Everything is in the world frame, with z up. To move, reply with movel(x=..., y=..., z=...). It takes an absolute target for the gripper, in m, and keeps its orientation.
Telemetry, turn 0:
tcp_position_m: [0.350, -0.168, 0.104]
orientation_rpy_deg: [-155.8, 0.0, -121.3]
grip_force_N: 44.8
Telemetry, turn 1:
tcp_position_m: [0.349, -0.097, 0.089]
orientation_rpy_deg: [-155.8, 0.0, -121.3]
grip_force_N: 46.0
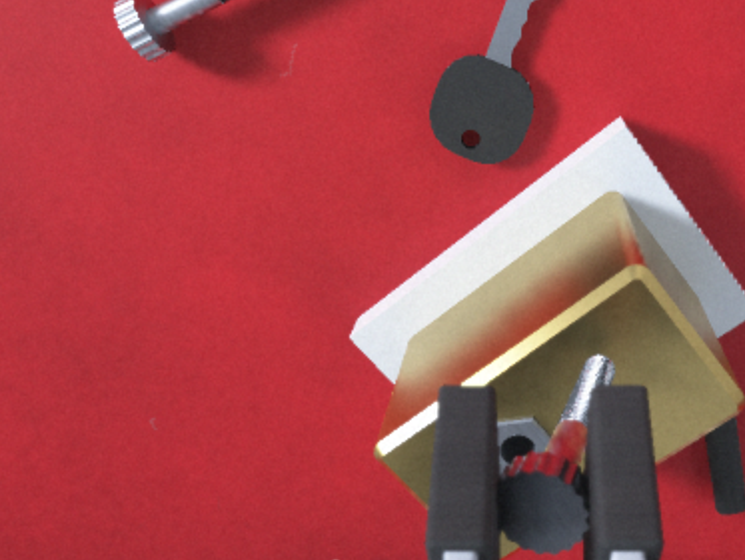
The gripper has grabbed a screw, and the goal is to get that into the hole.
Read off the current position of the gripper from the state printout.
[0.349, -0.097, 0.089]
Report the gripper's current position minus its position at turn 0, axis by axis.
[-0.001, 0.071, -0.015]
